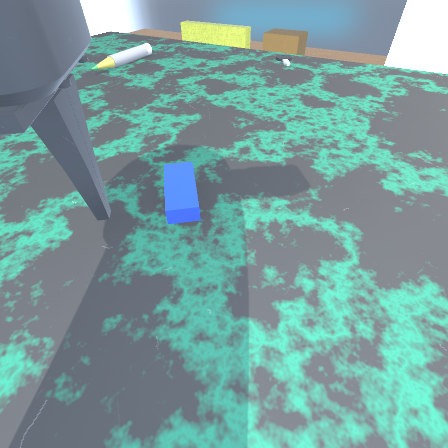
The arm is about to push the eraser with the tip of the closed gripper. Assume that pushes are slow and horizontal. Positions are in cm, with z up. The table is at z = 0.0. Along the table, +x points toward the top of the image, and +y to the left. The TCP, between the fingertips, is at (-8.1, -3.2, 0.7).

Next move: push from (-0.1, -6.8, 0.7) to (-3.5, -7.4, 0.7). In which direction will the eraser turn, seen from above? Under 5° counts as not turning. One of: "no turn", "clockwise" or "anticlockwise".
no turn
